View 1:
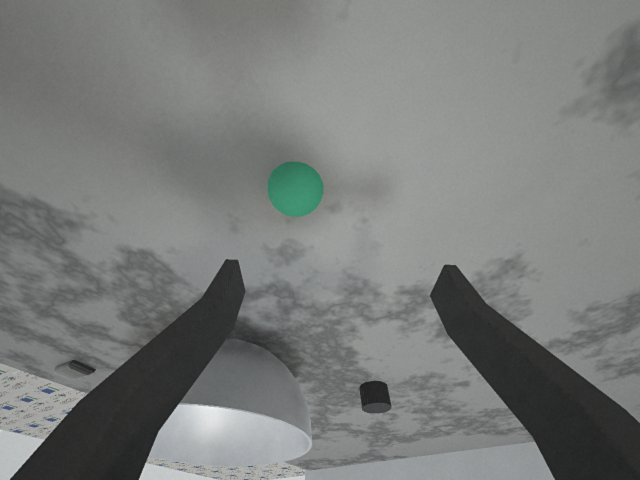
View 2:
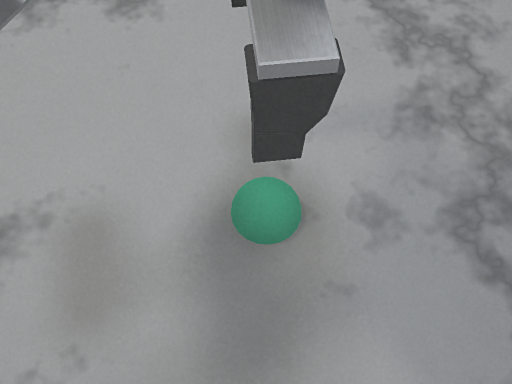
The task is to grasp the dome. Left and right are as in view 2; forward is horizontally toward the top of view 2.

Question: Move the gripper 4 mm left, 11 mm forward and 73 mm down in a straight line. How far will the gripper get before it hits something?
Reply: About 65 mm
